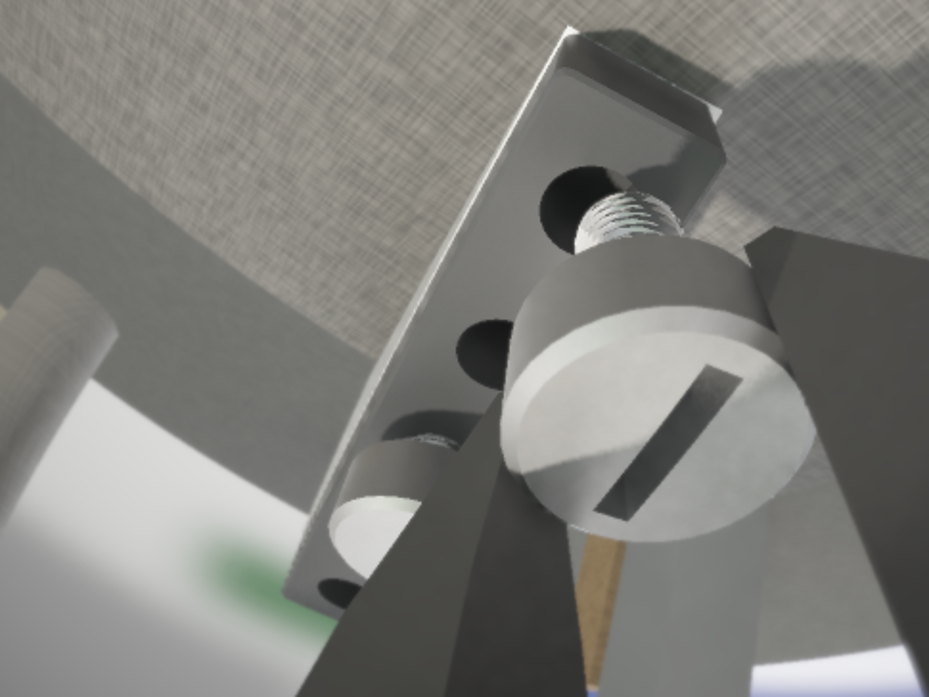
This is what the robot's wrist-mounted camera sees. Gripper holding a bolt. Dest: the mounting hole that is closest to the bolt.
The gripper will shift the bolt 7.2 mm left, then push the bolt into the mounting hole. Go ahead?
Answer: Not yet. Tilt the bolt's tail end 3.1° left and 3.0° away from the camera, pivoting on its tip. Then make that move, and slide it straight in.
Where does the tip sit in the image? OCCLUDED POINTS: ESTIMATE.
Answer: (629, 238)
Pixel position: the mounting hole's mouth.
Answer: (591, 213)
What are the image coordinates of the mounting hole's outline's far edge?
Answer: (591, 258)
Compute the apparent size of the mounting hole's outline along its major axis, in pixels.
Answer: 105 px
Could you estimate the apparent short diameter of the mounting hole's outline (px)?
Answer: 92 px
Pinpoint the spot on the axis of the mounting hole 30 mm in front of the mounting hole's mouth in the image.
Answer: (585, 299)
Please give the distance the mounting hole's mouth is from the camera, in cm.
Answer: 14.4 cm
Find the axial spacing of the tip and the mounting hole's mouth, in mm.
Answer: 9.2 mm
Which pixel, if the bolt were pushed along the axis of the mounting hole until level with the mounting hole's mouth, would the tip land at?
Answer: (628, 215)
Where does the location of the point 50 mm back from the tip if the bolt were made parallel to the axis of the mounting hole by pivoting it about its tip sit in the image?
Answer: (635, 428)
